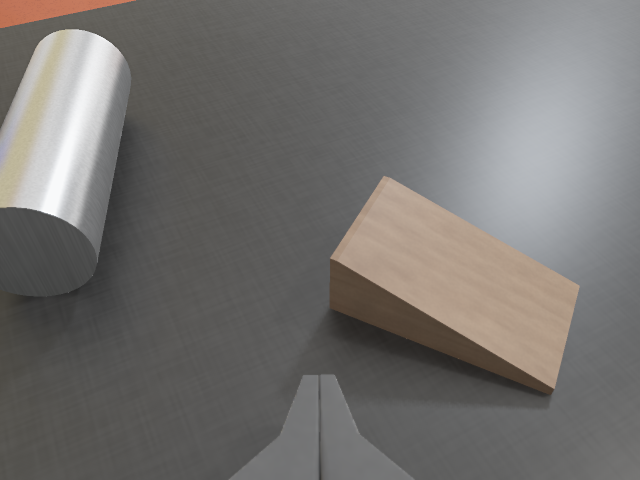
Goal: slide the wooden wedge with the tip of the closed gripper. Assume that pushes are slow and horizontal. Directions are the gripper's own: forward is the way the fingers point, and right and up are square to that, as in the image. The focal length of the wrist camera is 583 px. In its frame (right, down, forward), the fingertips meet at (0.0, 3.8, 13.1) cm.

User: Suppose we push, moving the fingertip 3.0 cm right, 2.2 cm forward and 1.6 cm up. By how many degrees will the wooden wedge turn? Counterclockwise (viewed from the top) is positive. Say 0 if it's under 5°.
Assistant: 11

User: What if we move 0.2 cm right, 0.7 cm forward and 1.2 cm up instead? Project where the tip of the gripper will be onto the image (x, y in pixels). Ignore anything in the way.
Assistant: (328, 345)

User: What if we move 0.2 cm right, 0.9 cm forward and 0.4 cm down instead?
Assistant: (329, 406)
